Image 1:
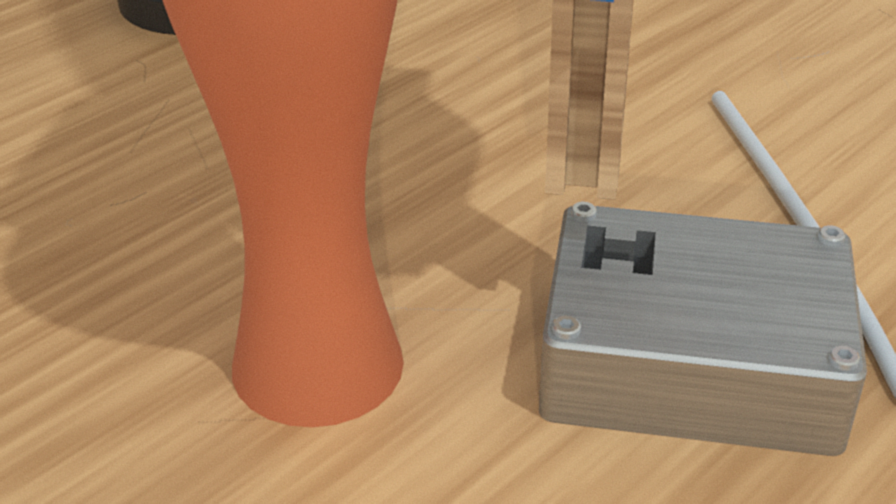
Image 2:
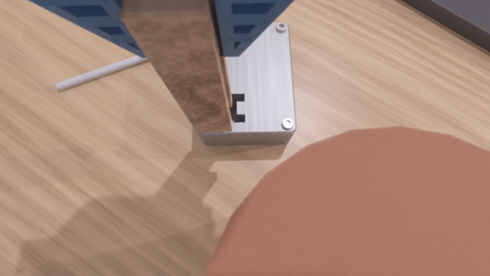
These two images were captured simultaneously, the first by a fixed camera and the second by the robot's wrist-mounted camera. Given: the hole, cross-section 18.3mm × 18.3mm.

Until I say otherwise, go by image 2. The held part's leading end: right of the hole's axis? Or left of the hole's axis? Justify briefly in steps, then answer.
Bottom at (214, 115), hole at (229, 108)
Gap along the axis ≈ 16.6 mm
Pushed straight in, it lands at (217, 125)
Its miss has a component of 14.9 px left
Scale that way ≈ 1.71 px/mm
Offset = 14.9 / 1.71 = 8.7 mm
Final answer: left
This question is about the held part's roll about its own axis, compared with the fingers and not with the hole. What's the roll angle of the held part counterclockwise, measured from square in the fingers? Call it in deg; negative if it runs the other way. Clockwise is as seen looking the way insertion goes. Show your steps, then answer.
Across its bottom, its midline runs from (199, 116) to (230, 115)
Square in the fingers, that would run from (199, 116) to (230, 115)
So it's rolled about 0°
Final answer: 0
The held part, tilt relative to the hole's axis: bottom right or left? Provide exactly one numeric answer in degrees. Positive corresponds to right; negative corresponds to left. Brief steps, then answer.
Bottom at (214, 115)
50 mm back along its center line: (196, 65)
If it were straight, that would be at (199, 64)
The difference has a component of 3.4 px left
At about 2.95 px/mm, that's 3.4 / 2.95 = 1.2 mm
Its top leans asin(1.2 / 50) = 1° that way, so its bottom points right
Final answer: 1
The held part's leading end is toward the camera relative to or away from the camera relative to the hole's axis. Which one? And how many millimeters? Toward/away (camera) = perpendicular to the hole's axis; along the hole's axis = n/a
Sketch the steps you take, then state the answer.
Image 2: bottom at (214, 115), hole at (229, 108)
Image 1: bottom at (583, 179), hole at (619, 249)
Let g be the gap along the axis, d the offset away from image 2's camera, and s the offset to the right in image 2
s ≈ -8.7 mm
In image 2 it looks -3.0 mm out along the axis: 0.38 g + 0.92 d + 0.07 s = -3.0
In image 1 it looks 17.3 mm out along the axis: 0.79 g + 0.11 d - 0.6 s = 17.3
Solving: g = 16.6 mm, d = -9.5 mm
Final answer: toward, 9.5 mm
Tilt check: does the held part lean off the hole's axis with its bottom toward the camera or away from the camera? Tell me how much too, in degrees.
0°
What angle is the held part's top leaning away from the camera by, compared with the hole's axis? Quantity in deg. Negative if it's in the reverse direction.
0
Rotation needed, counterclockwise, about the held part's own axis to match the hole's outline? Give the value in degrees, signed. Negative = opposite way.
0
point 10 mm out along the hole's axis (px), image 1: (622, 219)
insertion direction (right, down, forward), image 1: [0.01, 0.78, 0.62]
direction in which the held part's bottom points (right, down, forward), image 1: [0.01, 0.80, 0.60]
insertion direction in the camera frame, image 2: [0.00, 0.27, 0.96]
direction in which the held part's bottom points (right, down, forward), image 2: [0.02, 0.26, 0.97]
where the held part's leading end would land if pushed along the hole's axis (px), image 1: (579, 230)
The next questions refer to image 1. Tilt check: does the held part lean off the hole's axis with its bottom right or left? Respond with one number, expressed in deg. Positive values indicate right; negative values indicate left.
1
